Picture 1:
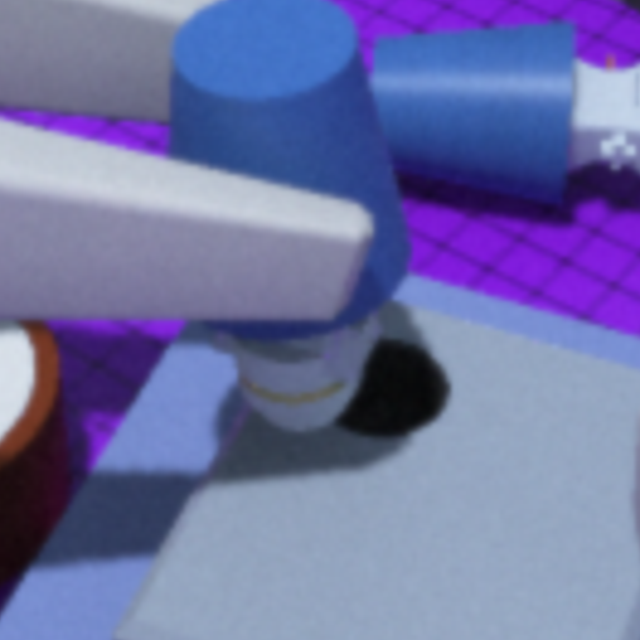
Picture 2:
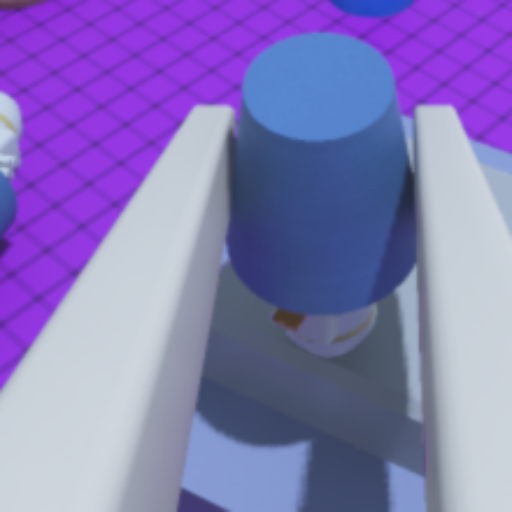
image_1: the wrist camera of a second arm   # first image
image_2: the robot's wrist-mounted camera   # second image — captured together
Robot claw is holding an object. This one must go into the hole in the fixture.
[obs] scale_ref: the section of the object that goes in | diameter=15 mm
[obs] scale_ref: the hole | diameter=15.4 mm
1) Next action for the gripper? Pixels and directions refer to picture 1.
Swing the object's upper end 4° to the right, pivoting on its leading end. Shift the object 9.7 mm to the right and 2.8 mm away from the viewer. Then slide it straight in.

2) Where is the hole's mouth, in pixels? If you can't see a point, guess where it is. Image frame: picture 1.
(381, 386)

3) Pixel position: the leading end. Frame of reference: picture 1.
(302, 398)

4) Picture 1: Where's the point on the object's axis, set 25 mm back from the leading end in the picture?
(286, 245)

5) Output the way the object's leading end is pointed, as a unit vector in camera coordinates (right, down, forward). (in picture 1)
[0.07, 0.78, 0.62]

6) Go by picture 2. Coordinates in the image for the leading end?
(329, 327)

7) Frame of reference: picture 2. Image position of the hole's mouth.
(319, 280)

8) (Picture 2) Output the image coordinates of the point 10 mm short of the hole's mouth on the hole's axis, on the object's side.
(320, 238)

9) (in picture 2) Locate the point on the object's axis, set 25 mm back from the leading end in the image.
(324, 225)

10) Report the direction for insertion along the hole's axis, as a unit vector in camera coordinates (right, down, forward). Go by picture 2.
[-0.04, 0.82, 0.57]

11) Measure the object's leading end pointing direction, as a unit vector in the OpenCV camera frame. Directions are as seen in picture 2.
[0.00, 0.77, 0.63]

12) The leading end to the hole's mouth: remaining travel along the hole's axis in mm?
0.6 mm

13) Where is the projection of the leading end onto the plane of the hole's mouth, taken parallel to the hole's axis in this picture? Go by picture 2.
(329, 329)

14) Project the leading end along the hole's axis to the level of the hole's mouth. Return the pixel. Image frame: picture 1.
(302, 402)

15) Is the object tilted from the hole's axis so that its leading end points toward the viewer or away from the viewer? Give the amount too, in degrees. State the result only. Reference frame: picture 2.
Away, 4°

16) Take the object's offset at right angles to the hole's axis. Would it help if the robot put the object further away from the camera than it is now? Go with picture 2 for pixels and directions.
Yes
